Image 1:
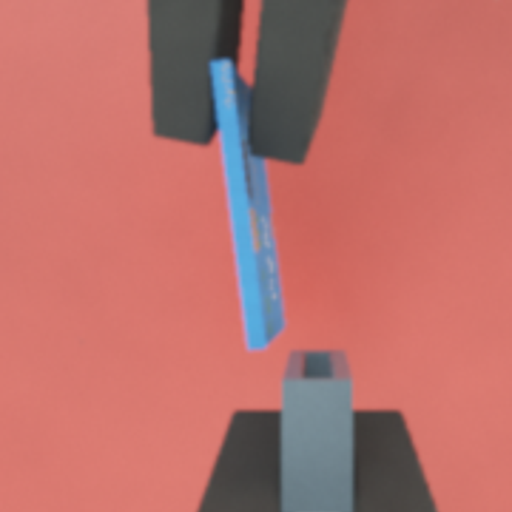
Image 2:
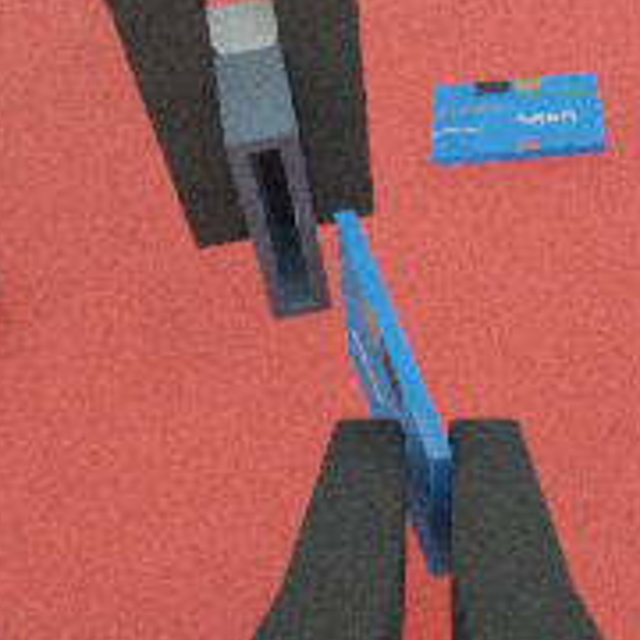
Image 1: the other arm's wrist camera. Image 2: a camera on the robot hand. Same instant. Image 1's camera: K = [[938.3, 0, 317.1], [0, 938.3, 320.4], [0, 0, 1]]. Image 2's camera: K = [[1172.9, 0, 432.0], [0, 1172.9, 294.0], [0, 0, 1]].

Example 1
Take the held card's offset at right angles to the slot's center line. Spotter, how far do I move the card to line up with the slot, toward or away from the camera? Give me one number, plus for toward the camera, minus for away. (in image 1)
+8.0 mm

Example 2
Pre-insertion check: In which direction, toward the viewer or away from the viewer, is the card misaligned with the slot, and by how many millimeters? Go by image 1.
Away from the viewer, 8.0 mm

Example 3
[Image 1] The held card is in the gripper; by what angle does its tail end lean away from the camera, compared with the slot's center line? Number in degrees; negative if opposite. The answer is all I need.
0

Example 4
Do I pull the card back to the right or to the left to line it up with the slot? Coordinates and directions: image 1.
right

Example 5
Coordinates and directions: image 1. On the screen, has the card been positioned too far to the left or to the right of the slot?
It has been positioned too far to the left.

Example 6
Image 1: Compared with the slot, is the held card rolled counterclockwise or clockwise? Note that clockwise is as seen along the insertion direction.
clockwise

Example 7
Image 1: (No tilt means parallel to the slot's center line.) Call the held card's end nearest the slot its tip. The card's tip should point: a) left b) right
a

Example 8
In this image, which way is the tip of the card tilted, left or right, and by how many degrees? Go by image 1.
Right, 7 degrees

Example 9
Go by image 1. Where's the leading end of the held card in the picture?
[269, 339]

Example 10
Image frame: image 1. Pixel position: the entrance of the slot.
[317, 362]

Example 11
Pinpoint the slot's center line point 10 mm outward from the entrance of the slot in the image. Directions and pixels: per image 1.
[317, 276]

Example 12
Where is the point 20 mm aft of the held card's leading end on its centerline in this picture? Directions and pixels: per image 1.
[248, 177]

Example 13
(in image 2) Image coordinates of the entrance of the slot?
[284, 235]

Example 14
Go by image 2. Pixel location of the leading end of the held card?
[349, 283]

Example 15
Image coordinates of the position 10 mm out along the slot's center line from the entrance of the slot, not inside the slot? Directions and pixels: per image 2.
[296, 305]

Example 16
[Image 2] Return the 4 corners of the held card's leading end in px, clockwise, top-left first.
[333, 212], [352, 208], [363, 344], [346, 348]

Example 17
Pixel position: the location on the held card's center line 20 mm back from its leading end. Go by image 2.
[403, 423]

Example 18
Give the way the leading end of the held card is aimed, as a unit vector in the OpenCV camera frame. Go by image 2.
[-0.32, -0.73, 0.60]

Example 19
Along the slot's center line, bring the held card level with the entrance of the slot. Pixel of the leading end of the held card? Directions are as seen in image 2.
[346, 269]

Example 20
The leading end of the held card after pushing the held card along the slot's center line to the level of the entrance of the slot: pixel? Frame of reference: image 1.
[269, 355]

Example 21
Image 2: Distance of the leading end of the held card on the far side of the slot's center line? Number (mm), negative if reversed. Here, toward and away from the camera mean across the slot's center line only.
7.8

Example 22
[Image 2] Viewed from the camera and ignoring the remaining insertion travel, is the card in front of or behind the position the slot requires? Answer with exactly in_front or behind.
behind
